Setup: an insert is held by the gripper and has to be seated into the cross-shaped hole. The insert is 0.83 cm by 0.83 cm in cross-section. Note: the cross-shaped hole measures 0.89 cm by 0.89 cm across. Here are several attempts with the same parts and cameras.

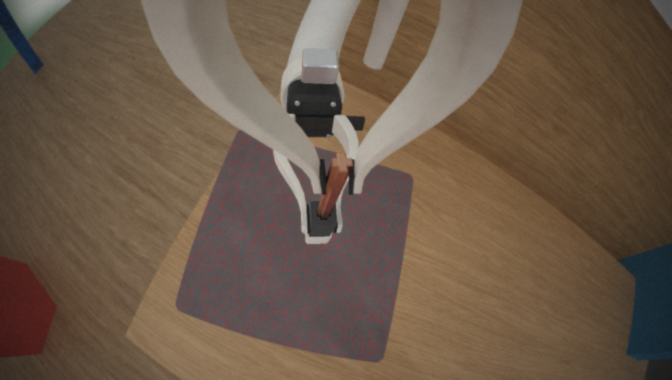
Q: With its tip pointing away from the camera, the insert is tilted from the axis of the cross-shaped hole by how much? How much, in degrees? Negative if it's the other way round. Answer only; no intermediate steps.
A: +2
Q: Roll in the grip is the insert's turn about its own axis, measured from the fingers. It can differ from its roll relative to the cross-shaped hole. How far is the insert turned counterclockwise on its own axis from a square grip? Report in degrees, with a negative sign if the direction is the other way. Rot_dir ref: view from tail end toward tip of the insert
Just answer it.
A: +5
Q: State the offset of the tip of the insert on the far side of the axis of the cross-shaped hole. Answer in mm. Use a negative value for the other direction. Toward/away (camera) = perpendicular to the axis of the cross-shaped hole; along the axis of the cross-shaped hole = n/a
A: 0
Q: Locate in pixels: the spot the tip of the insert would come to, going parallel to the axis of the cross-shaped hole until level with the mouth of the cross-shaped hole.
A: (323, 212)
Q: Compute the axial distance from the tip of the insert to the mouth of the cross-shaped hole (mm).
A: 0 mm

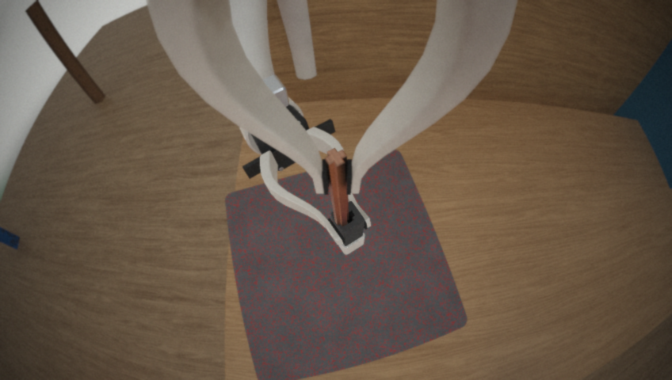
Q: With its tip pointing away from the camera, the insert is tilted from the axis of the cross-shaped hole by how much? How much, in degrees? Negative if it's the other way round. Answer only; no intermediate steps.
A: 0
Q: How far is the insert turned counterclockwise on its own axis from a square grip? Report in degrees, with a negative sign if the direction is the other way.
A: +29
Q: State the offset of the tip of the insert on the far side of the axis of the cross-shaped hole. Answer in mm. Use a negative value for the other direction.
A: -3
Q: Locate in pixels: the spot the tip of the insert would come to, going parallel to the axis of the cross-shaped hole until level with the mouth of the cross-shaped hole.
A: (341, 221)
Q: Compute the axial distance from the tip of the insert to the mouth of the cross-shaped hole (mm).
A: 1 mm

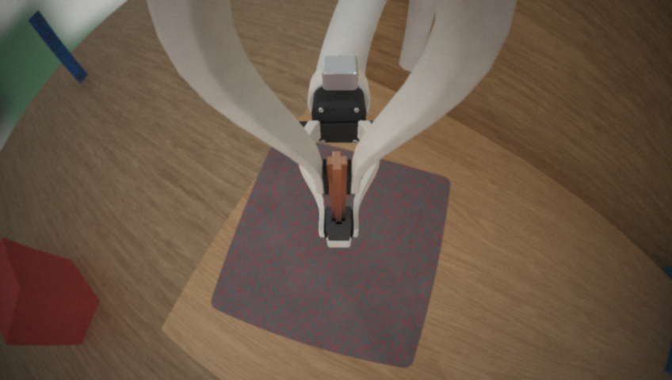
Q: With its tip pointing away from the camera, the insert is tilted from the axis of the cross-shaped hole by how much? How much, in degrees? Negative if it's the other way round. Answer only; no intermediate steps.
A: 0
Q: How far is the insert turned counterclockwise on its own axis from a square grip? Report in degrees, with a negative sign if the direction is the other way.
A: 0
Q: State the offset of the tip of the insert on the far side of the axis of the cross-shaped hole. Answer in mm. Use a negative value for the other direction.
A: 0
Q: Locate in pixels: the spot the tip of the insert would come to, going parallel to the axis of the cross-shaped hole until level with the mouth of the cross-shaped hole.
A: (338, 217)
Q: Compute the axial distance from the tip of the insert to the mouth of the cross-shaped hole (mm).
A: 5 mm

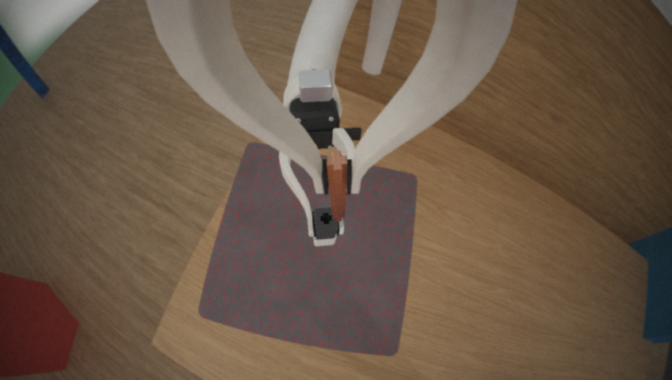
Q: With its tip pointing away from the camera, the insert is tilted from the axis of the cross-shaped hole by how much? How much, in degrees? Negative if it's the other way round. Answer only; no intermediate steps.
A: +2
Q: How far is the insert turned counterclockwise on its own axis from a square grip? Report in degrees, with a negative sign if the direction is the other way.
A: +4
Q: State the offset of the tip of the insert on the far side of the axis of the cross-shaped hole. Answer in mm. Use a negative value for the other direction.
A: -5
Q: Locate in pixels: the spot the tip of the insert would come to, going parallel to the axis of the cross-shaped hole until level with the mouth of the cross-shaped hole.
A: (335, 226)
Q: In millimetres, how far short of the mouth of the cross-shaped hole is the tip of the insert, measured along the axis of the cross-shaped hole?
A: Unclear at this size: probably 26 to 48 mm. A closer look would help.

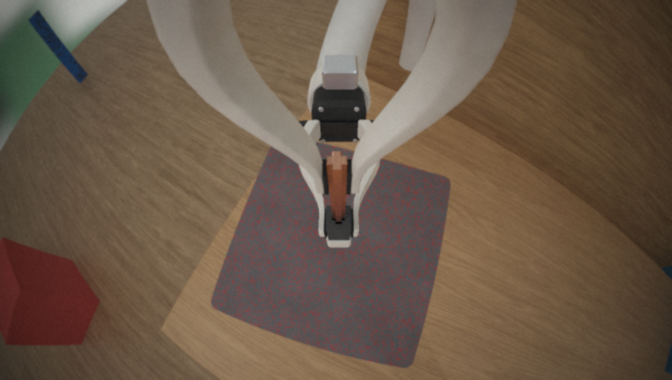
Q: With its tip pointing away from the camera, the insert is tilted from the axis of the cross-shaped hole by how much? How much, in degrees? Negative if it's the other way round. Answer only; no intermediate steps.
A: 0
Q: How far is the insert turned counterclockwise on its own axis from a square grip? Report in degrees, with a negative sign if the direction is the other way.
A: 0
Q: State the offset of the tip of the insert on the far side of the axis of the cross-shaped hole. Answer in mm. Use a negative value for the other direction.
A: 0
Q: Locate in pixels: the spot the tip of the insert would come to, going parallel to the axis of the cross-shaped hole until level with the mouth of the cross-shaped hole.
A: (338, 217)
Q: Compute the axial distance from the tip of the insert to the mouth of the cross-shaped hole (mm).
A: 4 mm

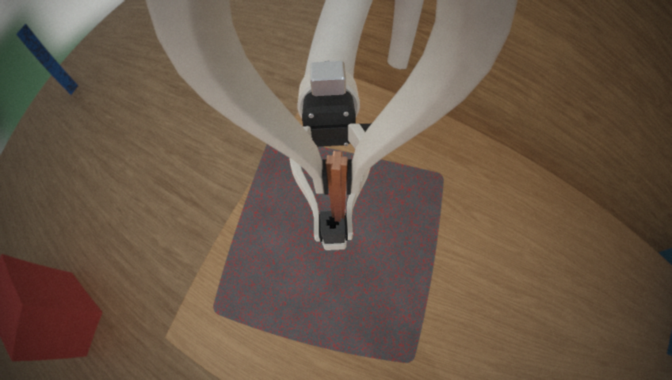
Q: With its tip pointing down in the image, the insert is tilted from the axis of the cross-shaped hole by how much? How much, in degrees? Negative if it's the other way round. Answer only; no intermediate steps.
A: 0
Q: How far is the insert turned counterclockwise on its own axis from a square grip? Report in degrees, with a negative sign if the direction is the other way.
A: -7
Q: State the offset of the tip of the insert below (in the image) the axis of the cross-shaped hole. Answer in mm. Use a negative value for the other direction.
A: -1
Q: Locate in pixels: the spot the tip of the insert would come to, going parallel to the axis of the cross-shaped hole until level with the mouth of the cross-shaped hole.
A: (338, 220)
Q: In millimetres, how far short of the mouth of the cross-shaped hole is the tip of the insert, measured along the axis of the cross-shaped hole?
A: Unclear from nearly end-on: probably 9 to 30 mm. A side view would settle it.

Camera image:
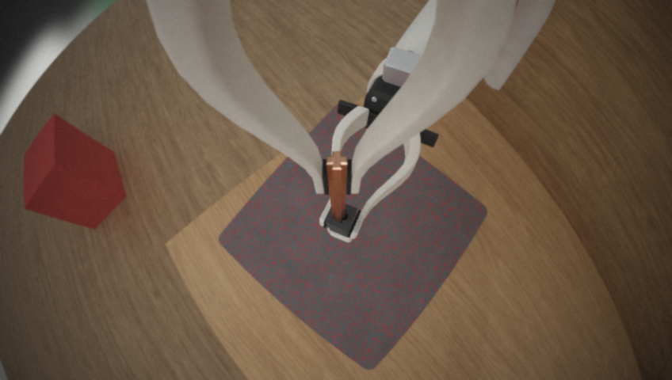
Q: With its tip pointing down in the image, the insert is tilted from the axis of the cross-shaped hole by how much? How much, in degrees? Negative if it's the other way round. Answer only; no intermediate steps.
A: +5
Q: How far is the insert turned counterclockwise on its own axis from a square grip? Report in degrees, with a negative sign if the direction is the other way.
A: 0
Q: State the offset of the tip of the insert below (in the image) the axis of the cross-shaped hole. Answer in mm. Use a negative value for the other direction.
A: +1
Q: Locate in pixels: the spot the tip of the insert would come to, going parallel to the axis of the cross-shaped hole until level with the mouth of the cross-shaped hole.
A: (338, 215)
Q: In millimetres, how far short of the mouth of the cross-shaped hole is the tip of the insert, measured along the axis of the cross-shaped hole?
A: Unclear from nearly end-on: probably 0 to 18 mm. A side view would settle it.

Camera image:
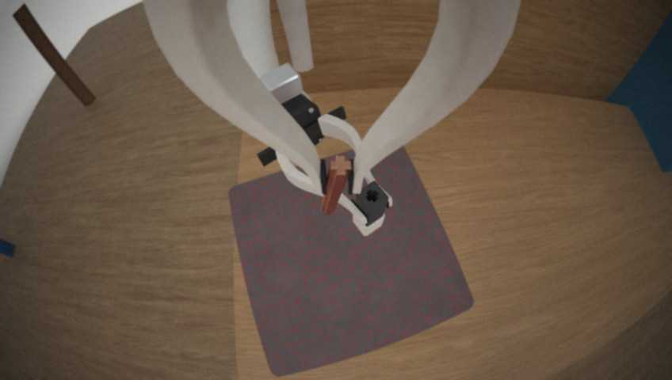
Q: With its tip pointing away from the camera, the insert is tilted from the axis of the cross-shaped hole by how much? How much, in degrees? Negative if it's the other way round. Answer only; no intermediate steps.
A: +7
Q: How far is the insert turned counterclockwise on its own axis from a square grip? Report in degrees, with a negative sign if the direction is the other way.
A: +2
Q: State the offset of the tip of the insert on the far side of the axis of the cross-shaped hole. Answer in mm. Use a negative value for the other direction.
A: -11
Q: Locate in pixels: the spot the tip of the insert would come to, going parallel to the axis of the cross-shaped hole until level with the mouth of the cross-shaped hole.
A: (328, 210)
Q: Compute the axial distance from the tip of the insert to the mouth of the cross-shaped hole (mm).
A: 3 mm
